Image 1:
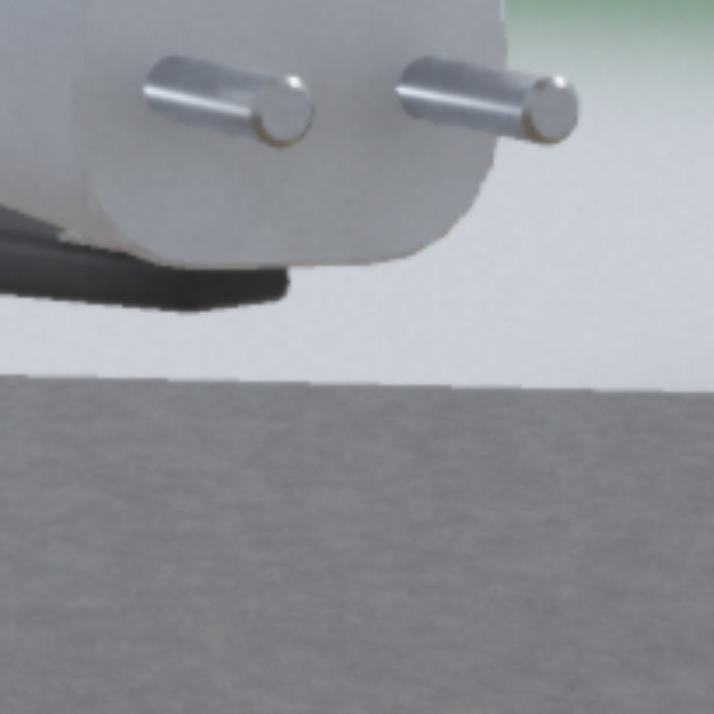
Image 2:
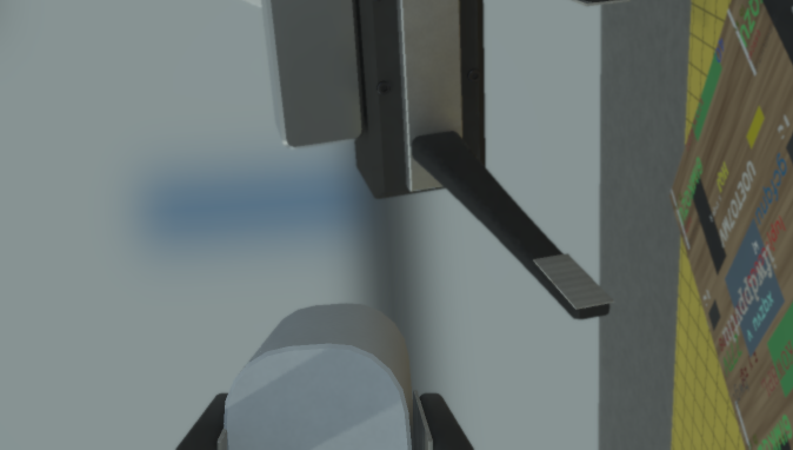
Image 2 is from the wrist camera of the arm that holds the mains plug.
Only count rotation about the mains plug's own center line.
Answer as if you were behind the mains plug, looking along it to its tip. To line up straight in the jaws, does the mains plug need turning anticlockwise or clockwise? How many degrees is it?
clockwise, 5°
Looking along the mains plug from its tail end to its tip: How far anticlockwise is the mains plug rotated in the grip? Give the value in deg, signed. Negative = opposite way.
5
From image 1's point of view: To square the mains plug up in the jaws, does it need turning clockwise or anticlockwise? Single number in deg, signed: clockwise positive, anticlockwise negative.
-5
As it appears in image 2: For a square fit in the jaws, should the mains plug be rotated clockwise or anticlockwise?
clockwise
